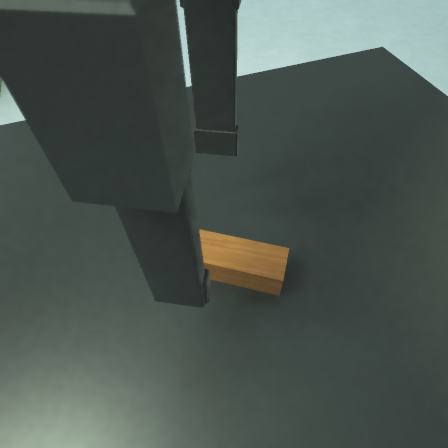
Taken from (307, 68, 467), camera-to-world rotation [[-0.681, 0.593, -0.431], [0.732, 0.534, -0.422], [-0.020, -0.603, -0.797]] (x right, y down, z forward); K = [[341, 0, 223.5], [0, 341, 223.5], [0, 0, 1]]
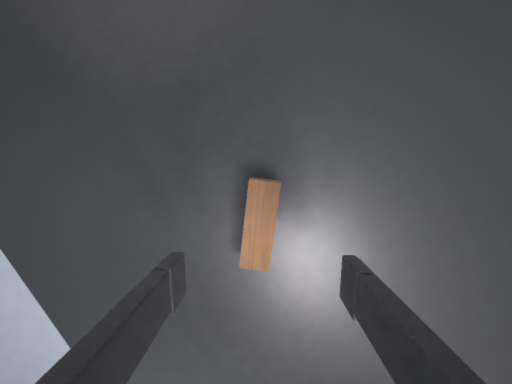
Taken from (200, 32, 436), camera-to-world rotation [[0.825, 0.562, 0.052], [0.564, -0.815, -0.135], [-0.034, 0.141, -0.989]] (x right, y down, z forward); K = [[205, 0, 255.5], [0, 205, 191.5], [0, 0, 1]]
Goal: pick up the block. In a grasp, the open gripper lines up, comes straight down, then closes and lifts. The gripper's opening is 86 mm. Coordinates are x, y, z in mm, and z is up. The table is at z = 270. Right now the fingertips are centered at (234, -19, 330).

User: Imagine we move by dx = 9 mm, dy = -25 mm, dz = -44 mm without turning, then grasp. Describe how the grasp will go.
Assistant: It's held firmly, and lifts cleanly.

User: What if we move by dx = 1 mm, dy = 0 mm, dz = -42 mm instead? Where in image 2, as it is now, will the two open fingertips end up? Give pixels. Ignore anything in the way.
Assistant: (206, 244) and (320, 246)

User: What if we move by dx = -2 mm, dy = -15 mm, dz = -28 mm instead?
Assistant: (187, 266) and (309, 269)

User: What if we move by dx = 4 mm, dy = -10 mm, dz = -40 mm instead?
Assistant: (203, 257) and (316, 259)

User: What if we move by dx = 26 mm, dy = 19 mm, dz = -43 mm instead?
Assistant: (247, 242) and (361, 244)

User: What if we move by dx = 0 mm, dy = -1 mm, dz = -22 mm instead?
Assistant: (196, 257) and (326, 259)

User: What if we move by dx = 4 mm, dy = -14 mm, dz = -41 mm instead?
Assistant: (200, 261) and (313, 263)

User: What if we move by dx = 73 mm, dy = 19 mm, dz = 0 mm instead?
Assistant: (311, 316) and (467, 320)

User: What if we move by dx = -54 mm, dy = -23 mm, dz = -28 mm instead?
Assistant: (117, 235) and (240, 236)
